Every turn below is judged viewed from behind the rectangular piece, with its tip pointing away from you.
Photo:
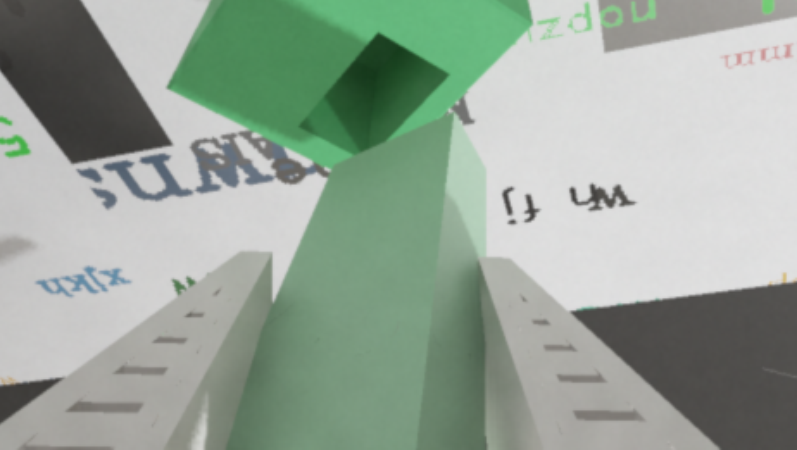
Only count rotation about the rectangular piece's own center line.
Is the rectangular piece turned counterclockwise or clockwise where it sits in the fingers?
counterclockwise
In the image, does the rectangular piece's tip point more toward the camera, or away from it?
away
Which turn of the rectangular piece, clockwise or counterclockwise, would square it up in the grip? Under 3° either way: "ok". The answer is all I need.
clockwise
